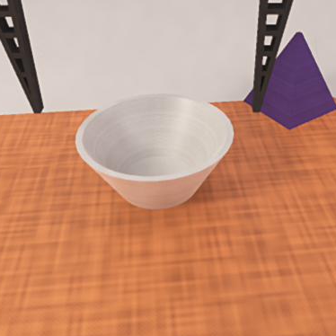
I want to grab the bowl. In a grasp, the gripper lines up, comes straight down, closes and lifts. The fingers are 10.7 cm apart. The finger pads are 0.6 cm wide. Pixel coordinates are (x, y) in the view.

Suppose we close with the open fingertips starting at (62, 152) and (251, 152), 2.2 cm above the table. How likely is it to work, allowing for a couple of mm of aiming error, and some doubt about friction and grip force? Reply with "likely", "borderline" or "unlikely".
likely
